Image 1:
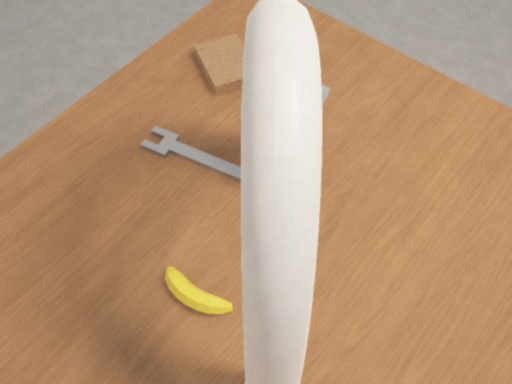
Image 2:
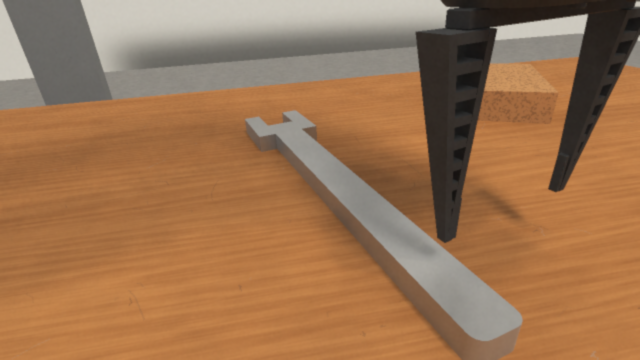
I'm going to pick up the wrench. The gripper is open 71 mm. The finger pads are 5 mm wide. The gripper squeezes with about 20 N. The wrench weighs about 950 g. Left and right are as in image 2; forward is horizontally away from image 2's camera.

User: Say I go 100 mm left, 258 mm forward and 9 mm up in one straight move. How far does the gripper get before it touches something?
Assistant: All the way
